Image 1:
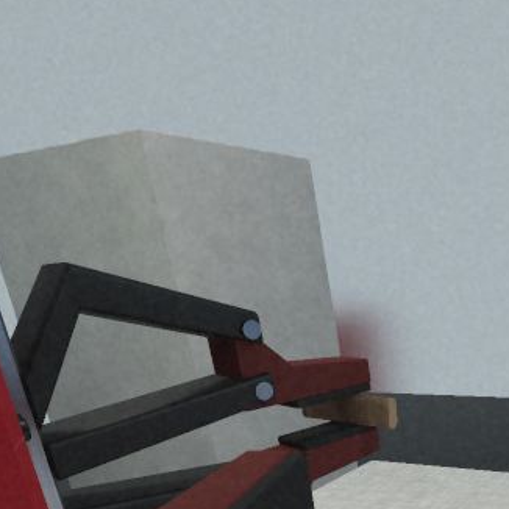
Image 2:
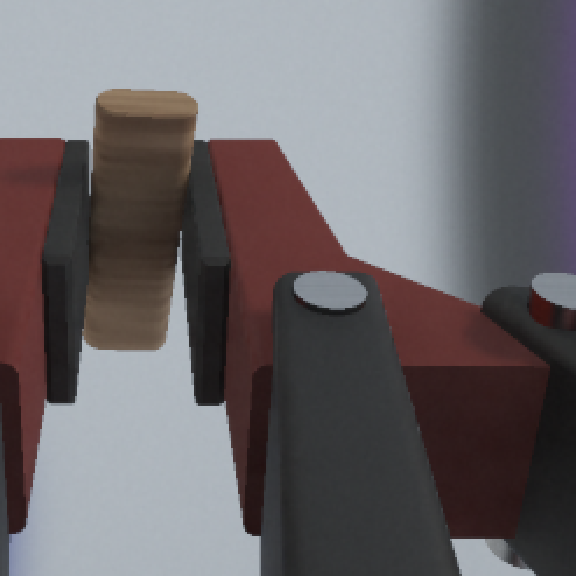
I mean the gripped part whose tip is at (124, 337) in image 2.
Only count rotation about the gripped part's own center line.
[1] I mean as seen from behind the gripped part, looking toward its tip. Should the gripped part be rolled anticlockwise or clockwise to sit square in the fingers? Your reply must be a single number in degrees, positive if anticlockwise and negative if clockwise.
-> -1

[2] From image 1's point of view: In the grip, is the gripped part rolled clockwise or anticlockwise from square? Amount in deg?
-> Clockwise, 1°
